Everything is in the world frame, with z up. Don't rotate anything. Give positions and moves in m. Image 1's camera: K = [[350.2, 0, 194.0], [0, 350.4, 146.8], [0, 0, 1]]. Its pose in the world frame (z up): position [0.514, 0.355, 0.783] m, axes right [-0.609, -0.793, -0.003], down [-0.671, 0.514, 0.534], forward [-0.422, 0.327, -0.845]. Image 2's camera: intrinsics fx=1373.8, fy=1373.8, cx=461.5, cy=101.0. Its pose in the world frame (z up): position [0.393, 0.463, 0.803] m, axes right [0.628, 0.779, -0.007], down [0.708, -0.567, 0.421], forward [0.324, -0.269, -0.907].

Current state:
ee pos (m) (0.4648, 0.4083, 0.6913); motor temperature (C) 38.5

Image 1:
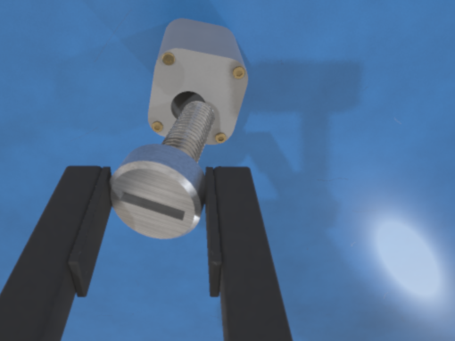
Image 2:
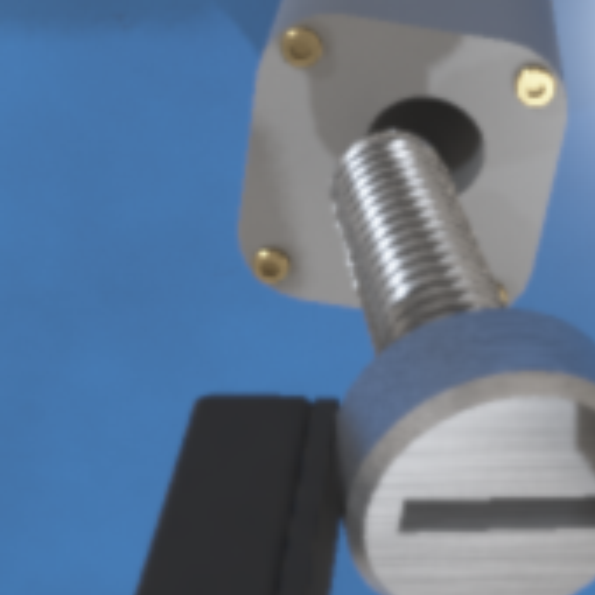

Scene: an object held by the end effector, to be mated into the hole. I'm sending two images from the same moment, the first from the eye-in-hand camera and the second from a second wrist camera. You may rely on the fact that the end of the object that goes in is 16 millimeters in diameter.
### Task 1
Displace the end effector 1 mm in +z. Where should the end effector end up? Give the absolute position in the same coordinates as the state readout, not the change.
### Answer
(0.4648, 0.4083, 0.6923)

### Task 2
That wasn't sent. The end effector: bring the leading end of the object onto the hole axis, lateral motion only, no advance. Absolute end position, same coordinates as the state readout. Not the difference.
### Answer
(0.4678, 0.4121, 0.6913)
